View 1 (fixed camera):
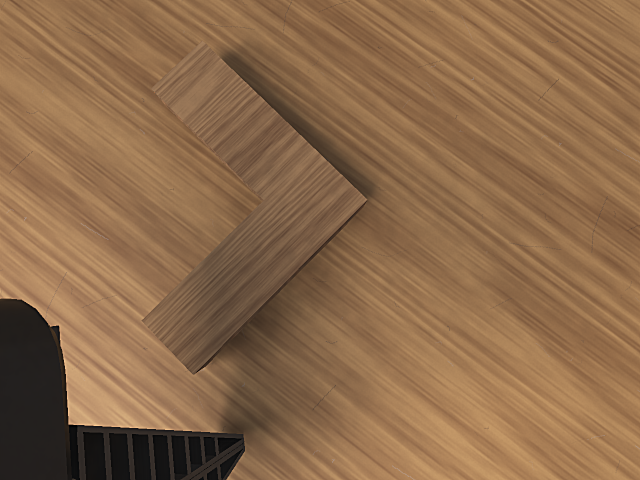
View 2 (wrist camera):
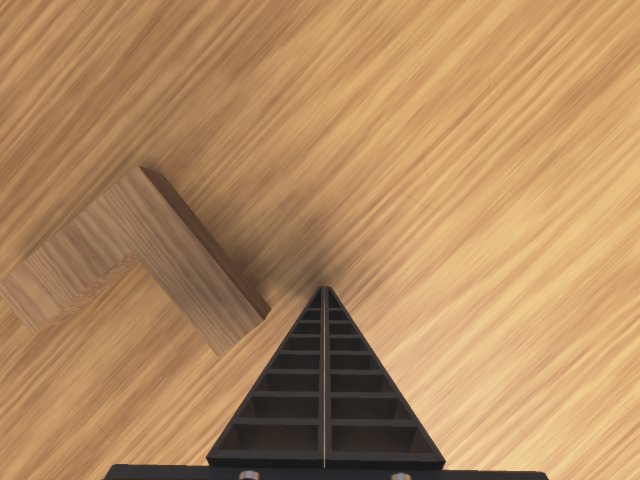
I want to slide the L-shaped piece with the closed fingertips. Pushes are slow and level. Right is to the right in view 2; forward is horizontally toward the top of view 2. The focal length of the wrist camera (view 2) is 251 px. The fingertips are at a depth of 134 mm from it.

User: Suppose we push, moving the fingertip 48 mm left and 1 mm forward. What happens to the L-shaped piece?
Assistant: It slides, and turns clockwise by about 10° (seen from above).
